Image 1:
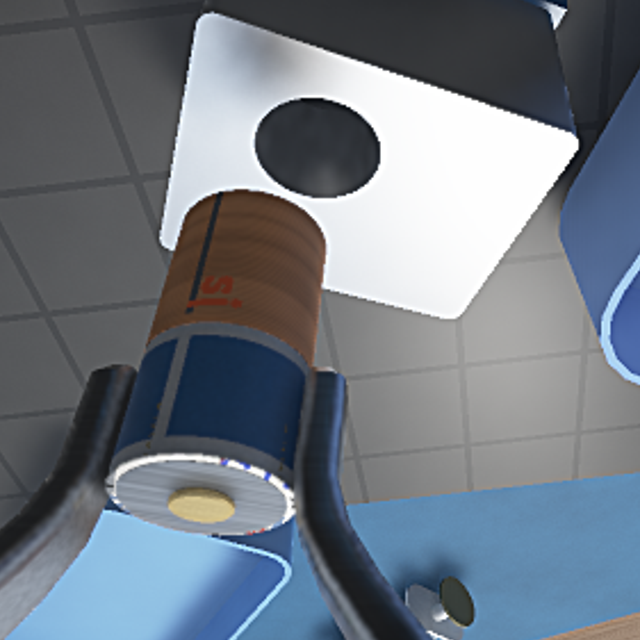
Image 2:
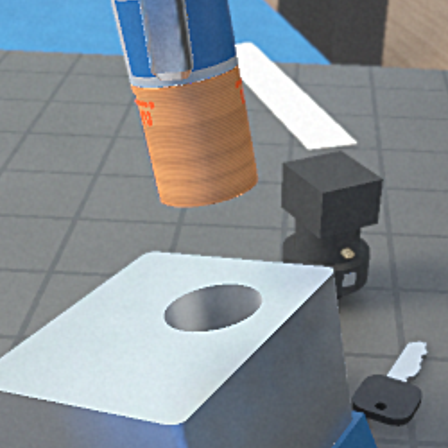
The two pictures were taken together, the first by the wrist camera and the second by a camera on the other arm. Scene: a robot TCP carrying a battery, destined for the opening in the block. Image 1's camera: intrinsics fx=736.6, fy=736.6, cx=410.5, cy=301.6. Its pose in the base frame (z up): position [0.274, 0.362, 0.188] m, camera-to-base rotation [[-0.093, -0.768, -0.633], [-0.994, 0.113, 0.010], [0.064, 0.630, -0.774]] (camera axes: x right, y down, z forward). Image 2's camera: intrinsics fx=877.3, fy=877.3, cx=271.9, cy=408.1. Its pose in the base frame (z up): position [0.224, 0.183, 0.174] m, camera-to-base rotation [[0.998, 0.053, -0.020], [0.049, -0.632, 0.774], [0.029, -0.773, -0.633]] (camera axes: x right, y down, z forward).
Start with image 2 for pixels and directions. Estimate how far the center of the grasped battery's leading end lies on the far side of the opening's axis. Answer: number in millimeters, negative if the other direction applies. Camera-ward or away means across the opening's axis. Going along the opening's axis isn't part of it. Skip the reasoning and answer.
+7.4
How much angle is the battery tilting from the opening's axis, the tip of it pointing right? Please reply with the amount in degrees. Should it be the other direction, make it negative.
0
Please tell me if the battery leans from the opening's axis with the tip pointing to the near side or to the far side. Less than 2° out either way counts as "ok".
ok
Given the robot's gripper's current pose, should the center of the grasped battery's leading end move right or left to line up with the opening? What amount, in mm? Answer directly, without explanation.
left, 5.1 mm
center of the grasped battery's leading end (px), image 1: [255, 241]
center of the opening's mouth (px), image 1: [318, 151]
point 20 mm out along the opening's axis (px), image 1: [308, 218]
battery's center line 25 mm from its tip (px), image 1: [232, 353]
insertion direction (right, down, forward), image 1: [0.01, -0.77, 0.64]
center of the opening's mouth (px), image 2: [212, 307]
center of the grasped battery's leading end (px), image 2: [208, 188]
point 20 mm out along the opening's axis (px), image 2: [197, 236]
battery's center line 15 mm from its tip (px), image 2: [196, 129]
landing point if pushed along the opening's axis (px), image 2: [229, 291]
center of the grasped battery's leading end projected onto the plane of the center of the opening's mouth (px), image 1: [275, 140]
